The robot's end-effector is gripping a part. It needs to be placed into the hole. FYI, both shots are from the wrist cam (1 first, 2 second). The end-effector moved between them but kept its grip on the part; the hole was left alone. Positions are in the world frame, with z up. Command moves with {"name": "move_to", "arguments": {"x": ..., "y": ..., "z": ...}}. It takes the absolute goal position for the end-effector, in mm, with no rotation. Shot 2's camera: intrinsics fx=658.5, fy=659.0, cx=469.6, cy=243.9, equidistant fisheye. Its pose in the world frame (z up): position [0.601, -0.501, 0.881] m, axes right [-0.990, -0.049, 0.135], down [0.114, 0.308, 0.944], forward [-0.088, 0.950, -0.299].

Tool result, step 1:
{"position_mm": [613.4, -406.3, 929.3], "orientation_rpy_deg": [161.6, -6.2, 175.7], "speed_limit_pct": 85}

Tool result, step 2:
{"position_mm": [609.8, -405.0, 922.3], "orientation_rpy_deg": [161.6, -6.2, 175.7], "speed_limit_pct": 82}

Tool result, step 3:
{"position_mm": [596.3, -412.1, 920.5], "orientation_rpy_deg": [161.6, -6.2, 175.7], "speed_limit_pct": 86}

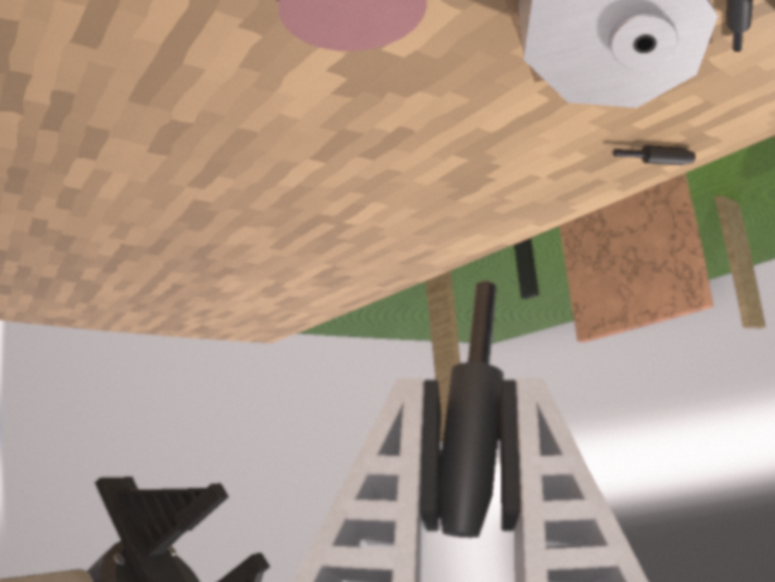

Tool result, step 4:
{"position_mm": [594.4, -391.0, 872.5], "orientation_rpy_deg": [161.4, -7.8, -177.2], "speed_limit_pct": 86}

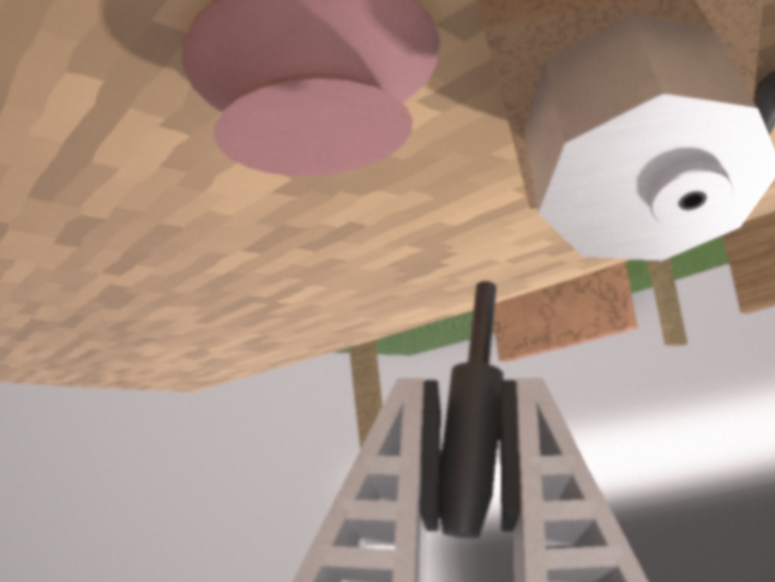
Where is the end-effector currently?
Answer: [594.4, -391.0, 872.5]
